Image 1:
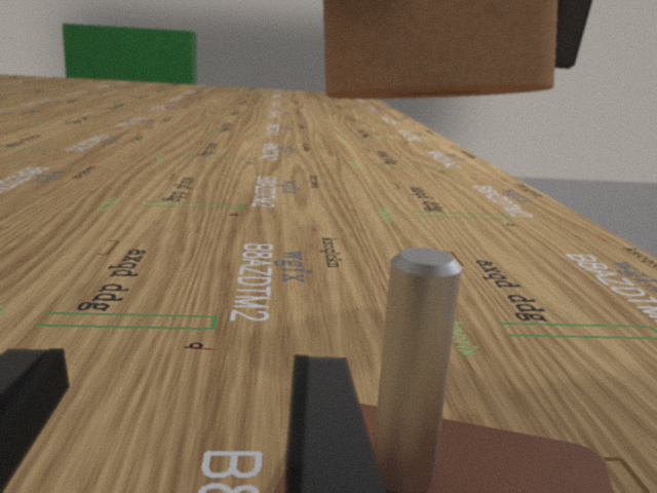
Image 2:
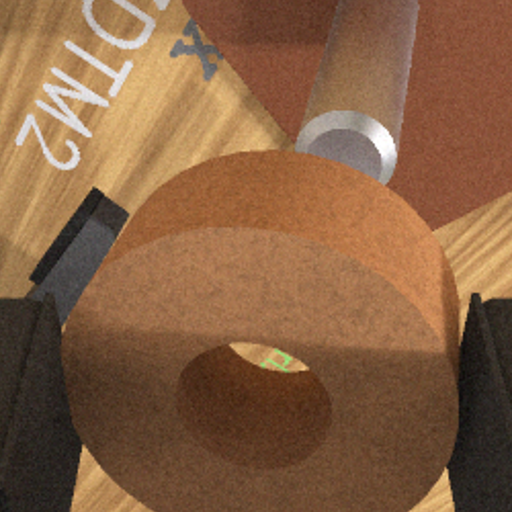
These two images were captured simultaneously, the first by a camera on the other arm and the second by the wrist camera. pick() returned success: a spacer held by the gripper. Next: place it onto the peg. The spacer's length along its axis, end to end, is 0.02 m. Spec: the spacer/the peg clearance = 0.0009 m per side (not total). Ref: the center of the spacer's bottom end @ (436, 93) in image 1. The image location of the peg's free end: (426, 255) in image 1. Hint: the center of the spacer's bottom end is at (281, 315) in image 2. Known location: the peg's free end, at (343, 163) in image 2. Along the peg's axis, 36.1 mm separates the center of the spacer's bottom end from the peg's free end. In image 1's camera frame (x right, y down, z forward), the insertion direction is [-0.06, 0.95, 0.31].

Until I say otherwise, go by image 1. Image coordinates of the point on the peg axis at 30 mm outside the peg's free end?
(441, 122)
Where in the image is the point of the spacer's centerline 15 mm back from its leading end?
(436, 16)
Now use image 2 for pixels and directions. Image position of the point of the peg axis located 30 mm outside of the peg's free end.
(316, 283)
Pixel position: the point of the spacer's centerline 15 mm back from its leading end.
(260, 384)
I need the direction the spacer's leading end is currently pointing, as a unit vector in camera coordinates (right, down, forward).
[0.18, -0.59, 0.79]
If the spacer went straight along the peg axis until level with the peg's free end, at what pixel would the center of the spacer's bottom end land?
(319, 167)
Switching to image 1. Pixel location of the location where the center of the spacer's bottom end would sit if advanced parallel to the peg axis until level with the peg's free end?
(418, 259)
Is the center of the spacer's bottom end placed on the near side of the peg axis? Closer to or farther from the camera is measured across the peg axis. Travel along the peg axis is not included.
yes
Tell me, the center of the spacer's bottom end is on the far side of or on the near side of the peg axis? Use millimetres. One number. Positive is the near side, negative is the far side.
3.4
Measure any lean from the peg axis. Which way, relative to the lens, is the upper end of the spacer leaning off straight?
Away from the lens
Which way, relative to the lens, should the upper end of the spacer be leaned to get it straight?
Toward the lens
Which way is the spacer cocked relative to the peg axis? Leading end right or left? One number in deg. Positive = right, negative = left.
6
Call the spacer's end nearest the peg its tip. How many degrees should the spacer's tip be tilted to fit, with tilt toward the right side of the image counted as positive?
-6°
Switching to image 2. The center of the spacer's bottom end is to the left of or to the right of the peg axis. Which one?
left
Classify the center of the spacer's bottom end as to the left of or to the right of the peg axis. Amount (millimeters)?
left, 3.5 mm
